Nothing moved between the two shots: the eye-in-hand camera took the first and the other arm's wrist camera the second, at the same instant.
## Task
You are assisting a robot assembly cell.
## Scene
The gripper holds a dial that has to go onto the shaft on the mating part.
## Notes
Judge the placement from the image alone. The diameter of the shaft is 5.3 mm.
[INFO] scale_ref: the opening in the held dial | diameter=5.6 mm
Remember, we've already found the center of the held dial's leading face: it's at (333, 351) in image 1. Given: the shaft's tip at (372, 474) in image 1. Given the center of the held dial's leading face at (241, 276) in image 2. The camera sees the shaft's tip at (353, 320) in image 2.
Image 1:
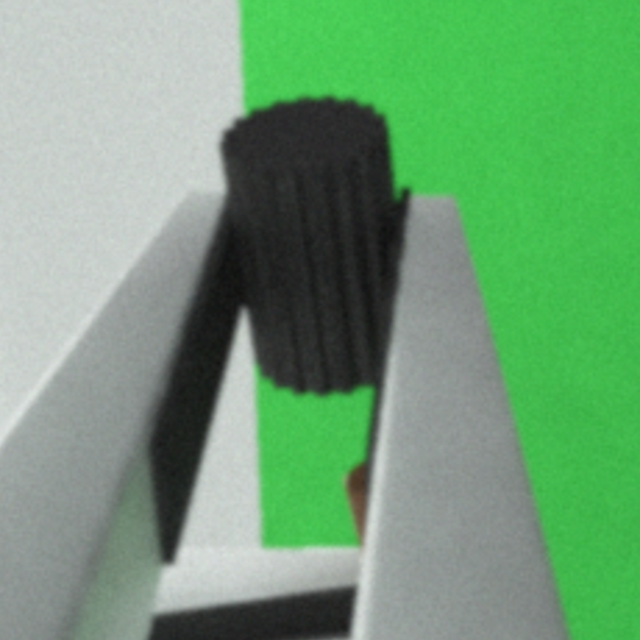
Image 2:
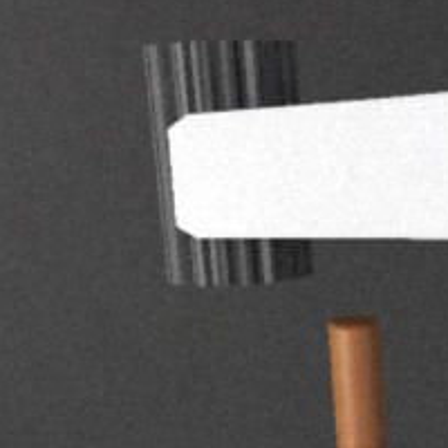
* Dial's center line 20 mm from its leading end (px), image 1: (307, 157)
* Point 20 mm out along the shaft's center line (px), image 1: (324, 281)
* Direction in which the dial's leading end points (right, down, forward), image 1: [0.06, 0.86, 0.50]
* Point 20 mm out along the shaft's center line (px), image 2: (339, 126)
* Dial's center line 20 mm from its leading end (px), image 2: (222, 70)
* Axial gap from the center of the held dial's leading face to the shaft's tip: 6.0 mm
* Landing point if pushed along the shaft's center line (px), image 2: (247, 334)
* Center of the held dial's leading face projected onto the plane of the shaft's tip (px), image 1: (347, 404)
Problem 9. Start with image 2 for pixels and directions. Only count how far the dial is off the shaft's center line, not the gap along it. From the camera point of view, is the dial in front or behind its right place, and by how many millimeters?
In front, 2.8 mm
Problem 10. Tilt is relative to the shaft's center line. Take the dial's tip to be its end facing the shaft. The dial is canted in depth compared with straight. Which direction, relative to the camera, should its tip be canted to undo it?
Away from the camera
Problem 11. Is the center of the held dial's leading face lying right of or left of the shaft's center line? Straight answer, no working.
Left
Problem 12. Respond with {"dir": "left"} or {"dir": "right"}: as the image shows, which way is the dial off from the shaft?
{"dir": "left"}
